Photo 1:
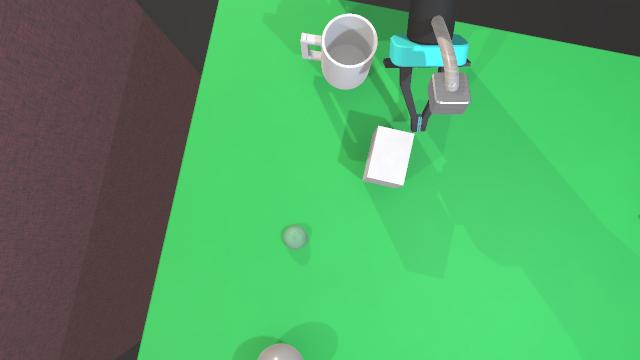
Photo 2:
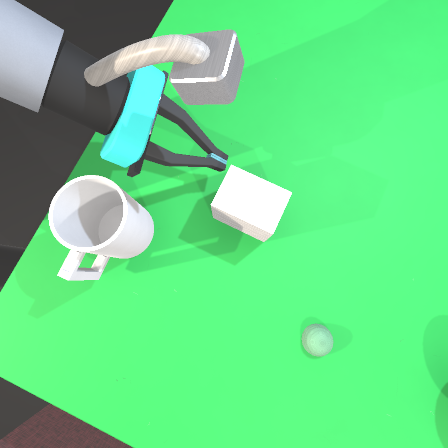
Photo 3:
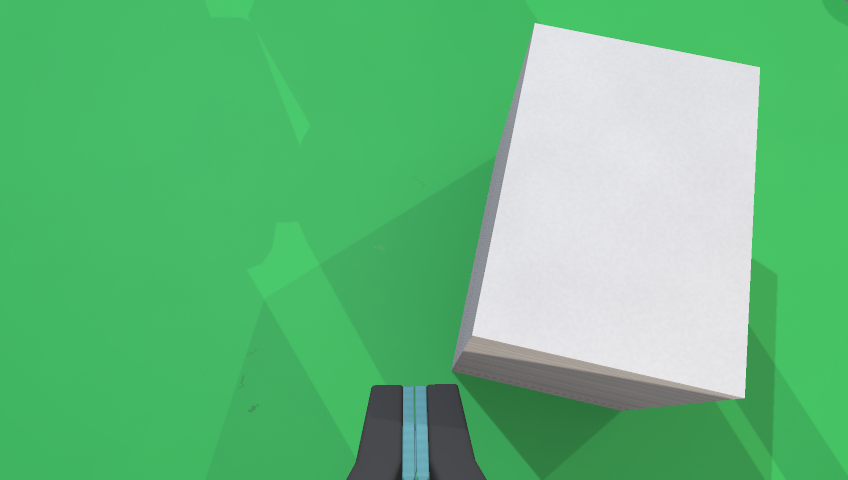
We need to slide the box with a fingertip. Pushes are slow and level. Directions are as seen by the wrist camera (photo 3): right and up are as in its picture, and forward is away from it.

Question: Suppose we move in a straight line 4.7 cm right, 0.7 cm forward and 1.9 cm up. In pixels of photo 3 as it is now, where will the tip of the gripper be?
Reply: [619, 310]

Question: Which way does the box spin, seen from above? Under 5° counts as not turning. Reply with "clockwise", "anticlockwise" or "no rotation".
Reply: anticlockwise
